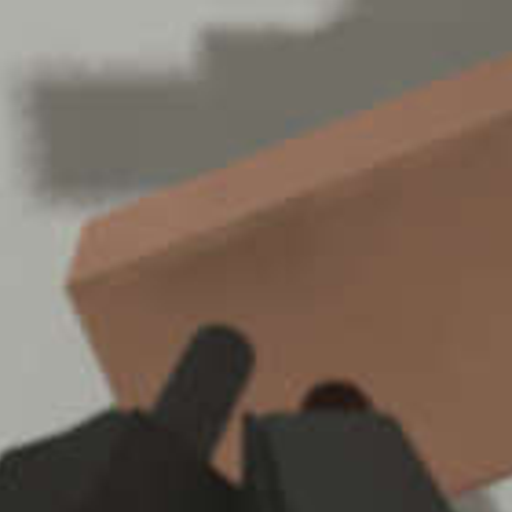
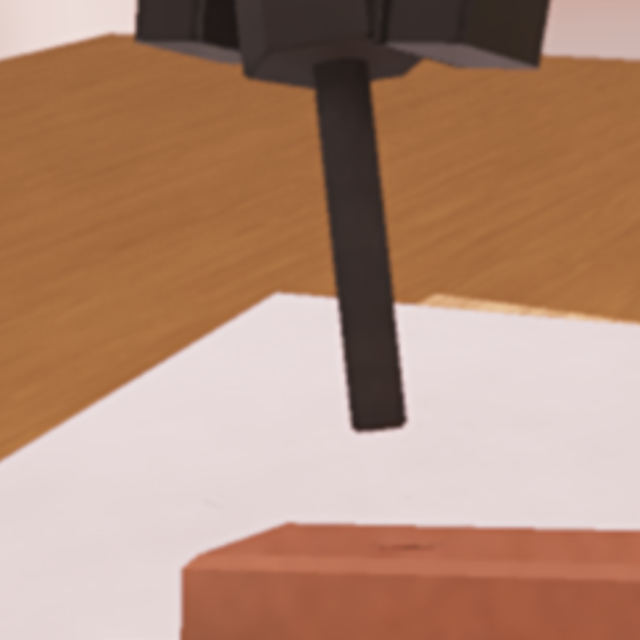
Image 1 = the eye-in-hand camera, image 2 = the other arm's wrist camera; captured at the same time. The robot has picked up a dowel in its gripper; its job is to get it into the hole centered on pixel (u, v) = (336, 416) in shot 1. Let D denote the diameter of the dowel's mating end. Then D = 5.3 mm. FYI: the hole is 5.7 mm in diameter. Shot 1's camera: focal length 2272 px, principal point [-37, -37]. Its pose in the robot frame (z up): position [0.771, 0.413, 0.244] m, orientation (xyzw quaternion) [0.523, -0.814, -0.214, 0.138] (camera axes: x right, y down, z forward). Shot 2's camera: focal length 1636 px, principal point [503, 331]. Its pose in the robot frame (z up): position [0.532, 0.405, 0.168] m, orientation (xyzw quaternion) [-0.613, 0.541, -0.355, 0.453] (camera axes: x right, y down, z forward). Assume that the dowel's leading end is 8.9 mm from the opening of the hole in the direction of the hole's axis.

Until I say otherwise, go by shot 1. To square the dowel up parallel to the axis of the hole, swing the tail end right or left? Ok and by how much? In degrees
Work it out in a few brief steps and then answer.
Leading end at [221, 354]
20 mm back along its center line: [169, 457]
If it were straight, that would be at [210, 458]
The difference has a component of 41.6 px left
At about 15.11 px/mm, that's 41.6 / 15.11 = 2.8 mm
Its tail end leans asin(2.8 / 20) = 8° that way, so its leading end points right
=> 8° right

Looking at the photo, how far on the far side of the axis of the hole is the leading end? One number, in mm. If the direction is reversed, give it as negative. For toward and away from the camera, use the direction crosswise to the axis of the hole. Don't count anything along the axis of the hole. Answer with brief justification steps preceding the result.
Shot 1: leading end at [221, 354], hole at [336, 416]
Shot 2: leading end at [379, 431], hole at [406, 545]
Let g be the gap along the axis, d the offset away from shot 1's camera, and s the offset to the right in shot 1
s ≈ -8.9 mm
In shot 1 it looks -4.5 mm out along the axis: 0.36 g + 0.93 d + 0.06 s = -4.5
In shot 2 it looks 10.2 mm out along the axis: 0.99 g - 0.09 d - 0.07 s = 10.2
Solving: g = 9.0 mm, d = -7.7 mm
=> -7.7

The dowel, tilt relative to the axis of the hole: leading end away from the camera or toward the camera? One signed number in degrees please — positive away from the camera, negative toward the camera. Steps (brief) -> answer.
Leading end at [221, 354]
20 mm back along its center line: [169, 457]
If it were straight, that would be at [210, 458]
The difference has a component of 2.8 px away from the camera
At about 14.2 px/mm, that's 2.8 / 14.2 = 0.2 mm
Its tail end leans asin(0.2 / 20) = 1° that way, so its leading end points toward the camera
=> -1

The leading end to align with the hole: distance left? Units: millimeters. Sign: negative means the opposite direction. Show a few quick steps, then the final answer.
Leading end at [221, 354], hole at [336, 416]
Gap along the axis ≈ 8.9 mm
Pushed straight in, it lands at [226, 315]
Its miss has a component of 114.0 px left
Scale that way ≈ 12.82 px/mm
Offset = 114.0 / 12.82 = 8.9 mm
=> -8.9
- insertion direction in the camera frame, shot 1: [0.15, -0.18, 0.97]
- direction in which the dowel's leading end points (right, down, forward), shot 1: [0.28, -0.18, 0.94]
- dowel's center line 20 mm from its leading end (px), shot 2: [356, 213]
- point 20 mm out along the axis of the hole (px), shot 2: [408, 305]
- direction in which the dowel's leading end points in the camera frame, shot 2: [0.11, 0.99, -0.08]
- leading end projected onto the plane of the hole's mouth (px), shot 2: [379, 530]

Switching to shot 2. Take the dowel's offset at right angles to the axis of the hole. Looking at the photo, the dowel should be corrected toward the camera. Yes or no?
Yes

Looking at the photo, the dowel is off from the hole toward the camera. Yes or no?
No

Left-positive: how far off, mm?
2.4 mm

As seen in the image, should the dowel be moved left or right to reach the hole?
Right
